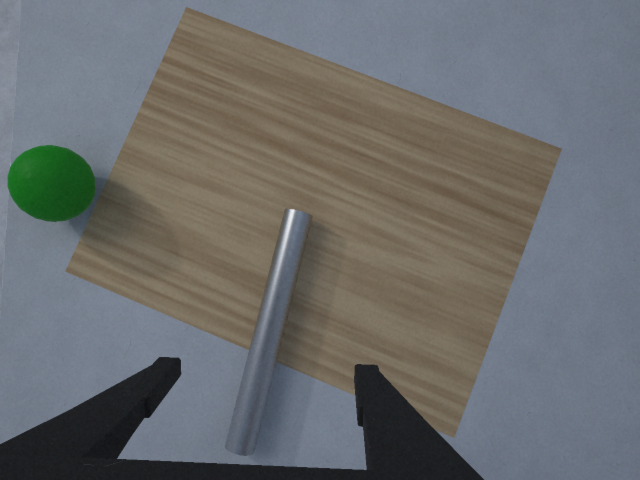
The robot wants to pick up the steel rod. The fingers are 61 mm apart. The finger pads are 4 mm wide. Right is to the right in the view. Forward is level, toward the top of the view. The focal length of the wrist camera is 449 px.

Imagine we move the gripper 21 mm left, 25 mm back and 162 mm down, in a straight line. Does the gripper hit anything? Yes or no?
Yes
